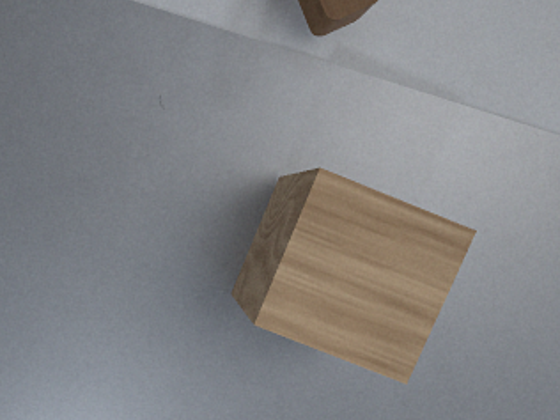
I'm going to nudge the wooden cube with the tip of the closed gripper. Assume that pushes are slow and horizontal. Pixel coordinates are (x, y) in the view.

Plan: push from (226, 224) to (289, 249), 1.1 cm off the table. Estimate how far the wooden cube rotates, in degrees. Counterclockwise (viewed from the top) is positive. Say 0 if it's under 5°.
0
